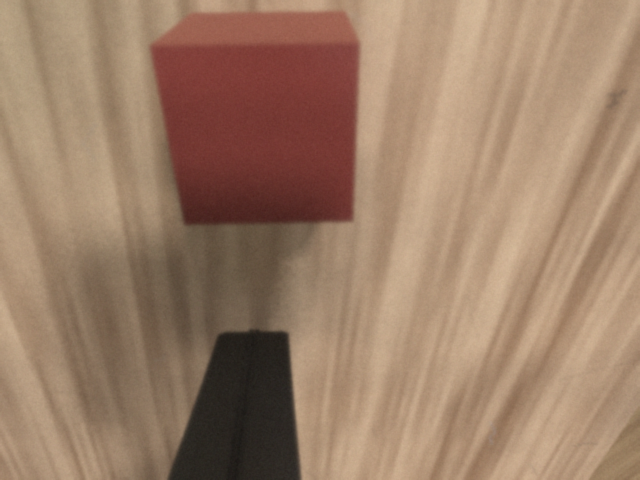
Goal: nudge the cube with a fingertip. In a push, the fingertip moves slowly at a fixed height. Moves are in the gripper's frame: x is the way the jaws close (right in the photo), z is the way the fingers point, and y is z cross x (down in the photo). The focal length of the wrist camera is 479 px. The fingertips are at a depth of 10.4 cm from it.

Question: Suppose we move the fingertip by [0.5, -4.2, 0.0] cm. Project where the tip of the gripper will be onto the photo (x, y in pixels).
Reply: [265, 162]

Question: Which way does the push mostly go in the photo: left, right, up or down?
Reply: up

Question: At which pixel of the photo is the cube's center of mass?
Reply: [268, 112]

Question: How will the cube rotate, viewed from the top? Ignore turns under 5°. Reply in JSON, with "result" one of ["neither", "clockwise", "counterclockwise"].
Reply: {"result": "neither"}
